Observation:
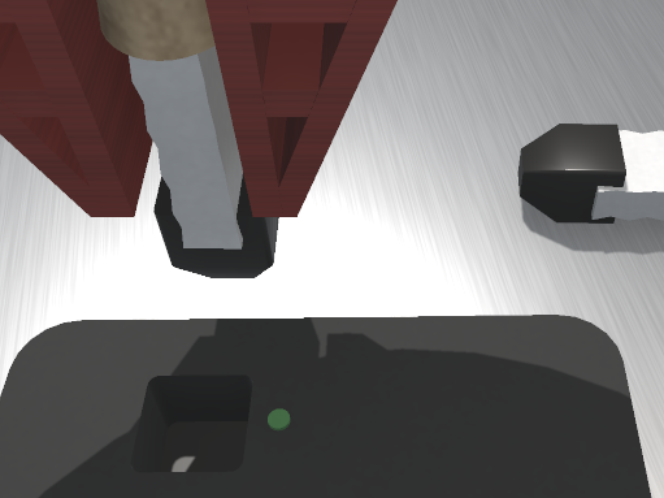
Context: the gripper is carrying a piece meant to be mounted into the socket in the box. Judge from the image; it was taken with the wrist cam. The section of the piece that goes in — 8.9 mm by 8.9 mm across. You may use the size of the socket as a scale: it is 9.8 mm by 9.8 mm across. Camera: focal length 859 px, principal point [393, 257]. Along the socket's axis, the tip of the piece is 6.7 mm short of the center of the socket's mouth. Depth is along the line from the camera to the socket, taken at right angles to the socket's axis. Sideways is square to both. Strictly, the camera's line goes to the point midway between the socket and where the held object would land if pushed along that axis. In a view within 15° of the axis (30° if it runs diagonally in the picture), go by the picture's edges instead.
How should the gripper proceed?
Tilt the piece's rear end 3 degrees away from the camera, pivoting on its bottom. Move the piece 8 mm left and 11 mm towards the camera. Then guide it straight in.
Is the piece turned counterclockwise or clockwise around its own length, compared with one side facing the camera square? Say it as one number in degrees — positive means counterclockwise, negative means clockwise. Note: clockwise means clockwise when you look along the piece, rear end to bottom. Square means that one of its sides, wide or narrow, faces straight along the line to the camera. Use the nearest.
-17
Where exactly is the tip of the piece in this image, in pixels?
[235, 259]
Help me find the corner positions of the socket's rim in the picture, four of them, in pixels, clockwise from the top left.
[149, 375], [253, 374], [241, 471], [128, 472]
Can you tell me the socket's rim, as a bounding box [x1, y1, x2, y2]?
[128, 374, 253, 472]
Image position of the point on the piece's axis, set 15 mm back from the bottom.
[208, 144]
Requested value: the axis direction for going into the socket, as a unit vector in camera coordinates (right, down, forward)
[0.02, 0.65, 0.76]
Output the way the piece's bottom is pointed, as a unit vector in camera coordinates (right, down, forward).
[0.00, 0.62, 0.79]
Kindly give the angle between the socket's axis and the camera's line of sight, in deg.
33
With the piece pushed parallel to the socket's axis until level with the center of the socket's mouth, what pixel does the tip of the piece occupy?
[246, 303]
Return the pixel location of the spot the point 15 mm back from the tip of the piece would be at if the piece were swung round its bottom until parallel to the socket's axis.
[205, 139]
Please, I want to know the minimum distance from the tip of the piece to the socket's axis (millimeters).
14
